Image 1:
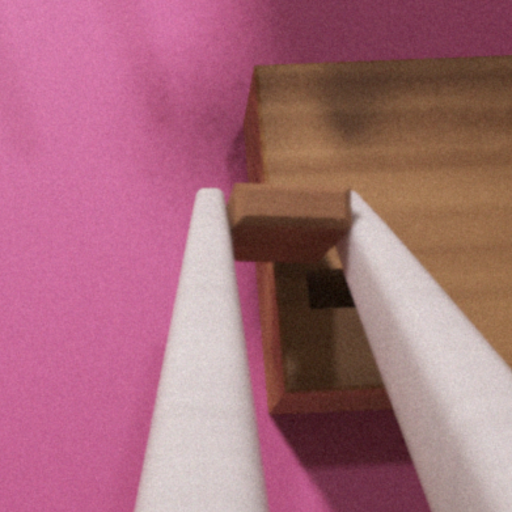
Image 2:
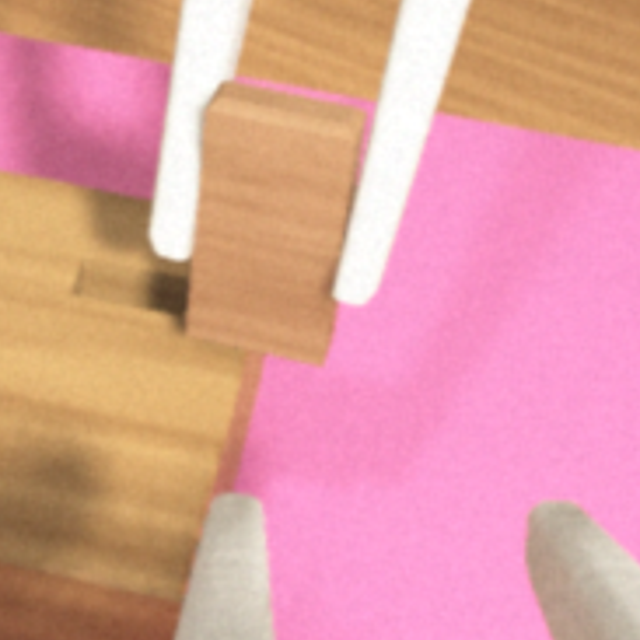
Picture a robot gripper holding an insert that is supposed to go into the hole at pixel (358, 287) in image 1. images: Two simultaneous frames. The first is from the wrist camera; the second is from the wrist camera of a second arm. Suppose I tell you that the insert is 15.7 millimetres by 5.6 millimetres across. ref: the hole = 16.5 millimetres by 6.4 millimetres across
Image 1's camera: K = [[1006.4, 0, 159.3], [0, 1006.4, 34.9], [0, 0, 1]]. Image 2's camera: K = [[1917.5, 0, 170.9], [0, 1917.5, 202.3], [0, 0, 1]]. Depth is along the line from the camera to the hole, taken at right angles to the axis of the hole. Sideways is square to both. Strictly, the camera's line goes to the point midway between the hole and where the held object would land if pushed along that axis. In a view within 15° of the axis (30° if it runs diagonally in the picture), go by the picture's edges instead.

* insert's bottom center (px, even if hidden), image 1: x=265, y=245
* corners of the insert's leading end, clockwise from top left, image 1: x=224, y=234, x=306, y=236, x=307, y=257, x=224, y=255
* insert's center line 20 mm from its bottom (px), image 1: x=282, y=222
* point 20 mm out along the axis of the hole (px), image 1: x=382, y=254
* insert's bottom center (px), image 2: x=259, y=342
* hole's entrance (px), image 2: x=145, y=289
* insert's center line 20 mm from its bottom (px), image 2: x=276, y=200
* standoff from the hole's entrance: 2.3 mm
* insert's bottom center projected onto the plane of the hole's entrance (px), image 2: x=257, y=356
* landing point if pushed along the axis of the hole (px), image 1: x=264, y=249
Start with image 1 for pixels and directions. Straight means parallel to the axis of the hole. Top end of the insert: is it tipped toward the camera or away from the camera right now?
toward
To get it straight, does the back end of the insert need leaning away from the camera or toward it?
Away from the camera
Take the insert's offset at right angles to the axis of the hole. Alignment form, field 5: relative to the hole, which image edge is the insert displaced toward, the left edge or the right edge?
Left edge
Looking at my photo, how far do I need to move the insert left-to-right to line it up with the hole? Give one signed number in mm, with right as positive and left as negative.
+16.0 mm
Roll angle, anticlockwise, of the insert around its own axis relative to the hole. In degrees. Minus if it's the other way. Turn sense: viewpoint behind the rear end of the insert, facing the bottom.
-4
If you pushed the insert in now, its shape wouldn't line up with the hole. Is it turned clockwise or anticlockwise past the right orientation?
It's turned clockwise past it.
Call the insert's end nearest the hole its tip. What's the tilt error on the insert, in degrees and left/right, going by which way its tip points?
4° left
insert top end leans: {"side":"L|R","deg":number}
{"side":"R","deg":4}
